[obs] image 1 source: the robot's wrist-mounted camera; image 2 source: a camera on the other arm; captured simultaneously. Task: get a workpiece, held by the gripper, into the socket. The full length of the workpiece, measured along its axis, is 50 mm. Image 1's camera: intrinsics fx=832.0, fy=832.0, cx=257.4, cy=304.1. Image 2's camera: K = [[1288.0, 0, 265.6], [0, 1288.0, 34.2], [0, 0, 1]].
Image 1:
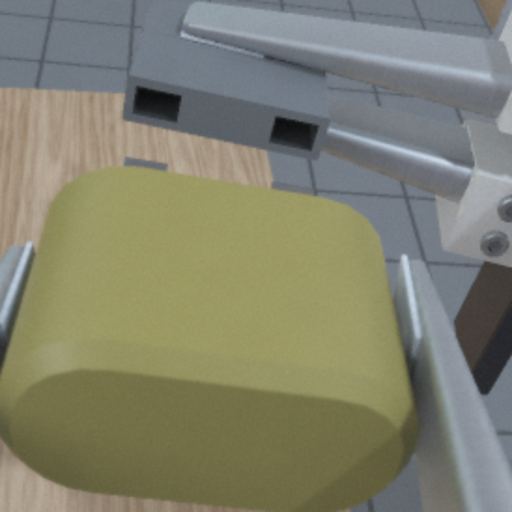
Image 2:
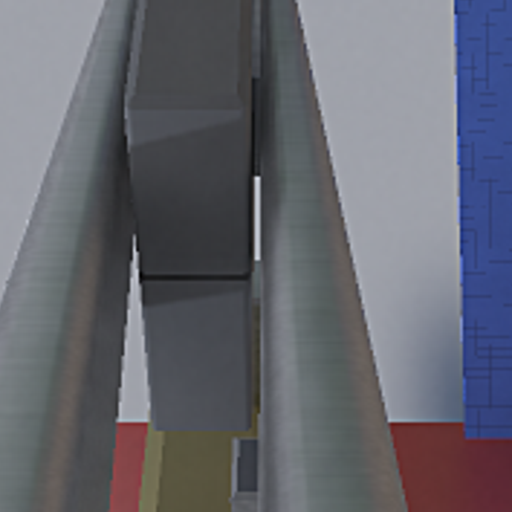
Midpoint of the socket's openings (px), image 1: (226, 119)
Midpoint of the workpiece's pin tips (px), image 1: (218, 181)
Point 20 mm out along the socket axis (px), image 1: (219, 188)
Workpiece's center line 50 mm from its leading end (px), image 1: (210, 447)
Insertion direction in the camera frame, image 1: [0.02, -0.65, 0.76]
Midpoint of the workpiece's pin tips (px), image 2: (257, 364)
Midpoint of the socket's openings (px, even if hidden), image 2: (209, 275)
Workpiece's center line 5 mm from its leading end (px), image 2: (258, 400)
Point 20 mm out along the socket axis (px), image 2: (214, 418)
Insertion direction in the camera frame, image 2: [0.00, -0.80, -0.60]
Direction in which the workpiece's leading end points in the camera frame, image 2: [-0.02, -0.82, -0.57]
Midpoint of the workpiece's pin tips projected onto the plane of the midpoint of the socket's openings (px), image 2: (257, 277)
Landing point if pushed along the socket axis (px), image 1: (222, 142)
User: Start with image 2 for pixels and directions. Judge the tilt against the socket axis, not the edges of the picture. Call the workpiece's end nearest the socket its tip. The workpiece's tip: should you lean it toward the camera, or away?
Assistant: toward
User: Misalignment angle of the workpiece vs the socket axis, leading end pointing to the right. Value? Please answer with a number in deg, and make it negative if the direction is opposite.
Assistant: -1
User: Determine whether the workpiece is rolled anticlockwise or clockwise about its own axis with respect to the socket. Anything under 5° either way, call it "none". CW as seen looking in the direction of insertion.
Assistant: none
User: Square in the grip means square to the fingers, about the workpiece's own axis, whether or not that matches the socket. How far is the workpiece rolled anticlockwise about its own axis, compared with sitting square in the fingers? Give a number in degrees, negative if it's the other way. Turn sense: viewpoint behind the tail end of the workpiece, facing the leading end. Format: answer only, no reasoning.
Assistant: -10
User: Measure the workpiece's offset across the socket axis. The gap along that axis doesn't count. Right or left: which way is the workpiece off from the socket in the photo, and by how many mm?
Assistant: Right, 4.2 mm
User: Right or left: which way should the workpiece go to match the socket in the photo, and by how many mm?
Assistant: Left, 4.2 mm
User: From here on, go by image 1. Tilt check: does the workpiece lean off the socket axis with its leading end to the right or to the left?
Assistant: Left
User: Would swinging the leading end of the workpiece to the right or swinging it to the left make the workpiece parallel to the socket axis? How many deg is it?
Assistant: Right, 2°
